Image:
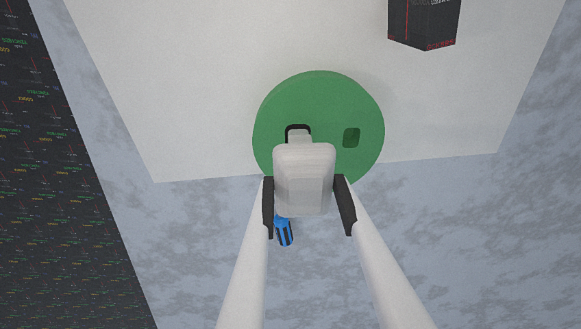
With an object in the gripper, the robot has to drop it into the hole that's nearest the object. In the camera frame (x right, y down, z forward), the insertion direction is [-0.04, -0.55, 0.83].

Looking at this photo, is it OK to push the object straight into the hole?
Yes. It's lined up and straight, so slide it straight in.
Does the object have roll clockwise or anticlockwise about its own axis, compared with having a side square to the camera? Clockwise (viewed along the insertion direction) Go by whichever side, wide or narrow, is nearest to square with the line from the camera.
clockwise
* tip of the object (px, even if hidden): (298, 141)
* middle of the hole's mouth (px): (297, 139)
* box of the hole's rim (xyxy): [285, 124, 310, 154]
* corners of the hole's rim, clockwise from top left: (285, 125), (310, 124), (309, 153), (286, 154)
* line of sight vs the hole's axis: 28°
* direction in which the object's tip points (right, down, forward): [-0.04, -0.55, 0.83]
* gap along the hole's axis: 0.003 m
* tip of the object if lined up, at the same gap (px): (298, 141)
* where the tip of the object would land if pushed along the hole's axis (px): (297, 139)
